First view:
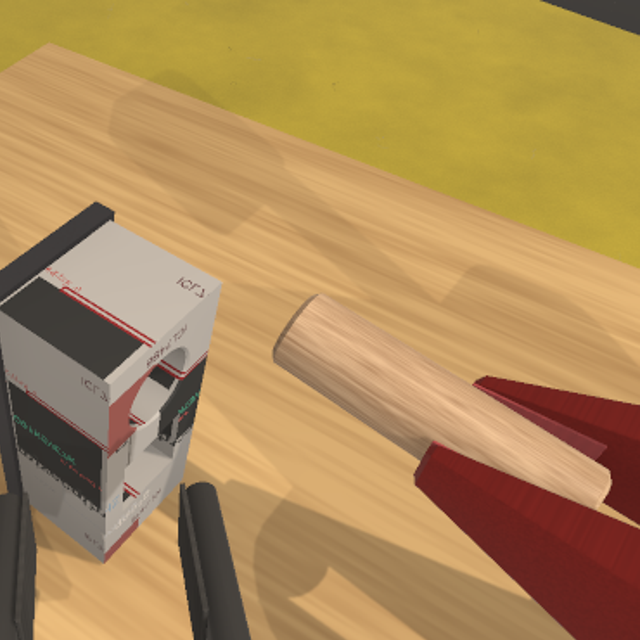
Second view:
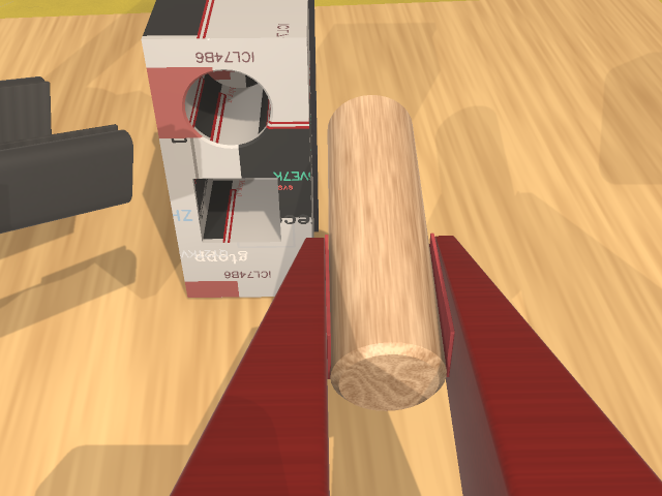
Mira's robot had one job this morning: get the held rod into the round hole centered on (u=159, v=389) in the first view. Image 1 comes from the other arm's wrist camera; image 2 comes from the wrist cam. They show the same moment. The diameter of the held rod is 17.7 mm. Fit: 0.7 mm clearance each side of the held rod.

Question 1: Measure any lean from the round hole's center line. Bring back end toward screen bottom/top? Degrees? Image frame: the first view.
Toward screen top, 3°

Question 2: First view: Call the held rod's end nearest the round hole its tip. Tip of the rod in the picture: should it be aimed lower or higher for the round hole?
lower

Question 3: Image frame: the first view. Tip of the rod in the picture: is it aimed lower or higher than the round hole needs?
higher

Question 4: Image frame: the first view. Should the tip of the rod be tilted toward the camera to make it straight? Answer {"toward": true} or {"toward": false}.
{"toward": false}

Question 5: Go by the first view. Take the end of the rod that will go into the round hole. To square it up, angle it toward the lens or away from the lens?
Away from the lens

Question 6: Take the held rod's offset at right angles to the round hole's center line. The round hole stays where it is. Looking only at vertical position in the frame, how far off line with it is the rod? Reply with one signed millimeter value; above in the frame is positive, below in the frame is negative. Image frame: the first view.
+25.9 mm

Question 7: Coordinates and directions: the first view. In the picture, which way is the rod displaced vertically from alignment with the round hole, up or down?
Up

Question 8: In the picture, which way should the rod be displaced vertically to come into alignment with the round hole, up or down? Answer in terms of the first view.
Down

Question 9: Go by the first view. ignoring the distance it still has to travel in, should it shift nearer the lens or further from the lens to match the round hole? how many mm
nearer the lens, 17.3 mm

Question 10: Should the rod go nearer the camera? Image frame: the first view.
Yes
